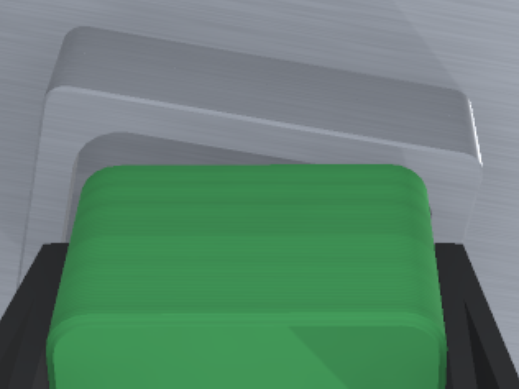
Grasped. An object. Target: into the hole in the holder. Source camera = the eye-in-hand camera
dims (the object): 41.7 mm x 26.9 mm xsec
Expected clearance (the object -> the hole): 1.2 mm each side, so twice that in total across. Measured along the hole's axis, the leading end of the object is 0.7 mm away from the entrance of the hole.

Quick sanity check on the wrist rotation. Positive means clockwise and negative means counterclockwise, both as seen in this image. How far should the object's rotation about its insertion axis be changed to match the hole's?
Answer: 11.2°
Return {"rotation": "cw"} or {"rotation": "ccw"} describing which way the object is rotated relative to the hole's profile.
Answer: {"rotation": "ccw"}
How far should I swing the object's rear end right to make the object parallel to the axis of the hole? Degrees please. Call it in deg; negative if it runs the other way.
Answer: -0.7
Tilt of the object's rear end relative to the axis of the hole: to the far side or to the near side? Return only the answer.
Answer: far side
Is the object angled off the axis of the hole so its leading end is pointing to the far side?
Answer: no
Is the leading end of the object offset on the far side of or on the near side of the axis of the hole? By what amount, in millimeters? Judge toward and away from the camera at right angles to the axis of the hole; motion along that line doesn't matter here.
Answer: 1.1 mm to the near side
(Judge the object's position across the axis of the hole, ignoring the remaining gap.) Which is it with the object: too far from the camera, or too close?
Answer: Too close to the camera, 1.1 mm.
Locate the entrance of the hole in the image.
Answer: (241, 253)
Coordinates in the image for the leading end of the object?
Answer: (256, 250)
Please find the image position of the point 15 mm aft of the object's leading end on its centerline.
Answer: (252, 335)
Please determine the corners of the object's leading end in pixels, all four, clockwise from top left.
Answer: (87, 167), (420, 165), (414, 329), (100, 331)
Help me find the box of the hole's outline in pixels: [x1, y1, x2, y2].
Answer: [49, 124, 441, 372]
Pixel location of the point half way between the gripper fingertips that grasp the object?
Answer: (254, 305)
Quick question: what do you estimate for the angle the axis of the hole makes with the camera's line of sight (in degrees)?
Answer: 37.1
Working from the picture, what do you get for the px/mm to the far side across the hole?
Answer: 6.6
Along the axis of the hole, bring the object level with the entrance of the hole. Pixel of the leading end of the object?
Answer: (256, 247)
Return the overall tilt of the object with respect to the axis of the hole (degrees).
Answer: 1.8
